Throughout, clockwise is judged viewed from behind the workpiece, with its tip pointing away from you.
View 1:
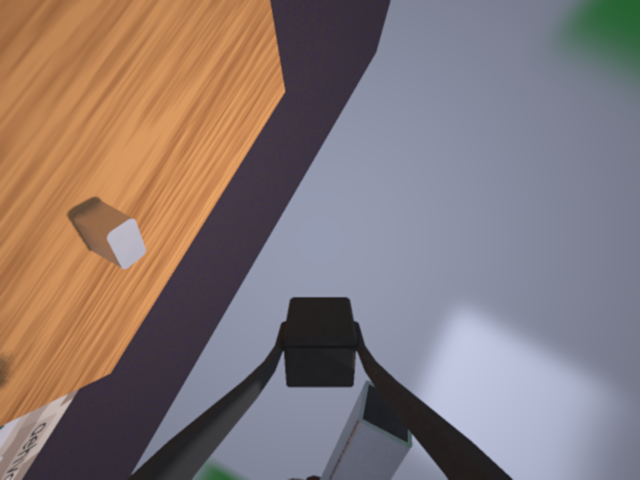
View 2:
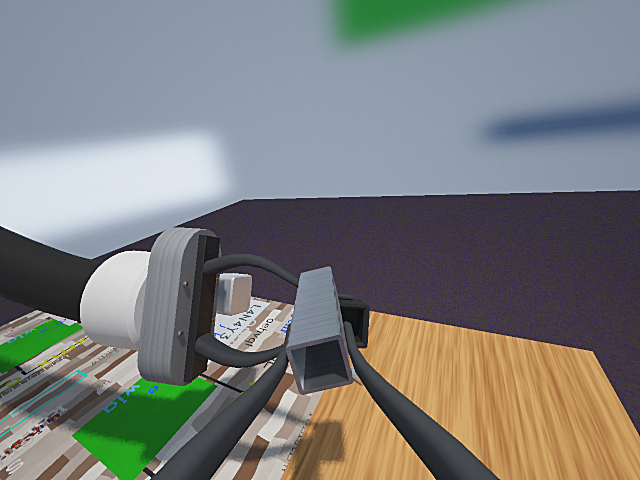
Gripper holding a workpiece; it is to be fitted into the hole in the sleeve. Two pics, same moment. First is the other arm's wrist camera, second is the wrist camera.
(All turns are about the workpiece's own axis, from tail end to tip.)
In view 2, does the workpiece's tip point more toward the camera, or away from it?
away
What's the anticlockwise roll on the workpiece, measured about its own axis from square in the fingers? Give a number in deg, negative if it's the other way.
13
